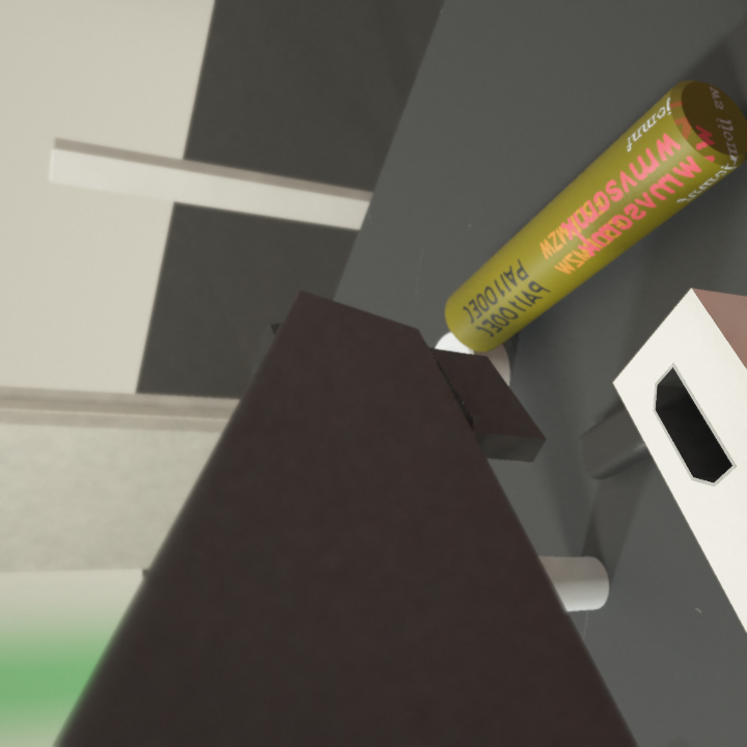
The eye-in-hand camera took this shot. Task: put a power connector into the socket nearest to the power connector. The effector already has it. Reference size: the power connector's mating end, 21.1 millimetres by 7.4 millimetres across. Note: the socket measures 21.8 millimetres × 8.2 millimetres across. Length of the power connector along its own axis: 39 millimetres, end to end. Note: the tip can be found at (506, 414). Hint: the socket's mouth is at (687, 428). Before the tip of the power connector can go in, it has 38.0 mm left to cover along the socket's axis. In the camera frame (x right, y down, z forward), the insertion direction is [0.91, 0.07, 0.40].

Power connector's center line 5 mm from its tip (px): (479, 410)
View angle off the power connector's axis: 54°
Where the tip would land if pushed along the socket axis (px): (689, 424)
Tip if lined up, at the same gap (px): (504, 418)
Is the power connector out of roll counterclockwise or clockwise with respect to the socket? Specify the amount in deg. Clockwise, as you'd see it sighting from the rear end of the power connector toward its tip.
Counterclockwise, 13°
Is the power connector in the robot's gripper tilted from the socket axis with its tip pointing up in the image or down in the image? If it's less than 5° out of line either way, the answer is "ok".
ok
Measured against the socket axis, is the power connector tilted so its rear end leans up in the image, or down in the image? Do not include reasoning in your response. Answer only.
Up
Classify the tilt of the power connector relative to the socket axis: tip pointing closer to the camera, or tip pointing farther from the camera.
Farther
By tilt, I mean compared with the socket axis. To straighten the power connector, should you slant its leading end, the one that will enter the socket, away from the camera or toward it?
toward
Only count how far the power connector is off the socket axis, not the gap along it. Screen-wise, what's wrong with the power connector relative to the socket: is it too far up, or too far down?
It's too far up on the screen.
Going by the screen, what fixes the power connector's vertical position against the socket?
Bring it lower
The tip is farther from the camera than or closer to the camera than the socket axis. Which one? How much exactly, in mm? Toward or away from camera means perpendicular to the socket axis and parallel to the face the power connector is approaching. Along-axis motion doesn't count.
Closer, 1 mm
